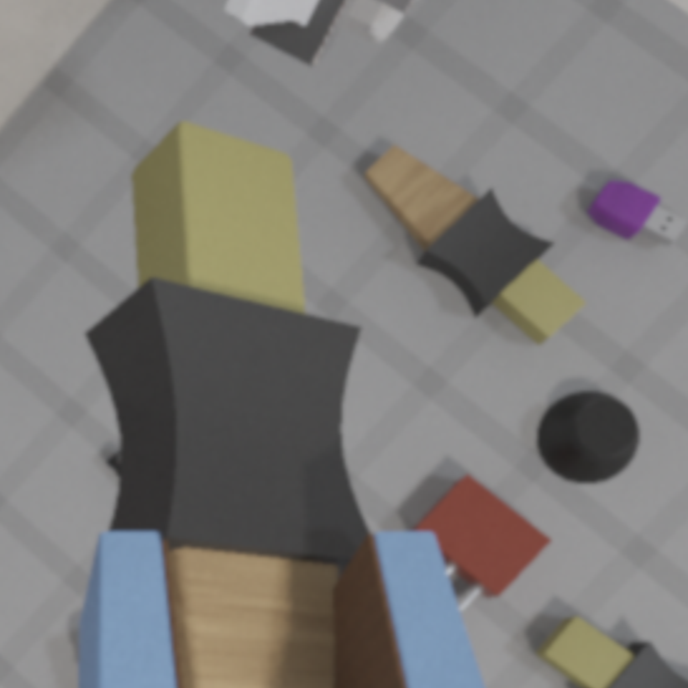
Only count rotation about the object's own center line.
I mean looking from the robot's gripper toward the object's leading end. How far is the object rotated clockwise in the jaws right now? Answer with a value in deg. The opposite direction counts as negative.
24
